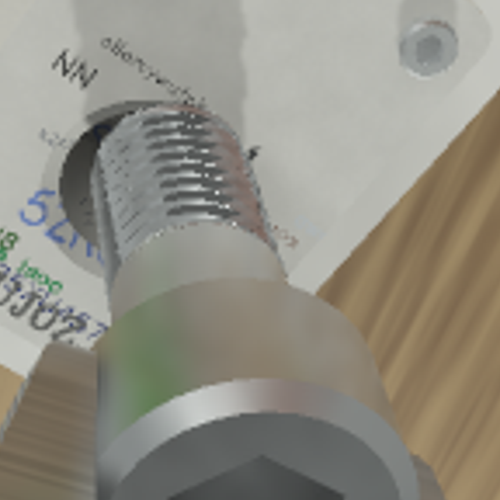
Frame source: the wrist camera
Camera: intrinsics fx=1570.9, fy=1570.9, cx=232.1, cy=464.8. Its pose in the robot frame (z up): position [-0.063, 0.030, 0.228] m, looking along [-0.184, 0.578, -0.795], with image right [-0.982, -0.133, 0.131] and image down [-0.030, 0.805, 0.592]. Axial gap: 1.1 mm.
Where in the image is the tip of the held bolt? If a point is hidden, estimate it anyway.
[170, 173]
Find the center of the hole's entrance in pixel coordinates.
[142, 195]
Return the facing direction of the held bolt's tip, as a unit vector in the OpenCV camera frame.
[-0.13, -0.60, 0.79]
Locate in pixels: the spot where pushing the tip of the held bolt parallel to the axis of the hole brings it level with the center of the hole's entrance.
[169, 168]
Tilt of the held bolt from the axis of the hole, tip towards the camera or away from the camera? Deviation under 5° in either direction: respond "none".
none
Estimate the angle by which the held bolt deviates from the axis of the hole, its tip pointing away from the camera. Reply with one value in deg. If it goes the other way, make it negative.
-0.9
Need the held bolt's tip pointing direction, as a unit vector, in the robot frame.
[0.01, -0.01, -1.00]
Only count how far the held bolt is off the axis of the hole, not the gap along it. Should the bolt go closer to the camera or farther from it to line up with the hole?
Farther
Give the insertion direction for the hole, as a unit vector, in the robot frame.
[0.00, 0.00, -1.00]
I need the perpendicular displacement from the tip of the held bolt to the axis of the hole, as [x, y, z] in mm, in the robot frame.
[2.4, 3.2, 0.0]
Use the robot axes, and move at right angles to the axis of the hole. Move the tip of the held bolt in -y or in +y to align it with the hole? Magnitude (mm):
+y, 3.2 mm
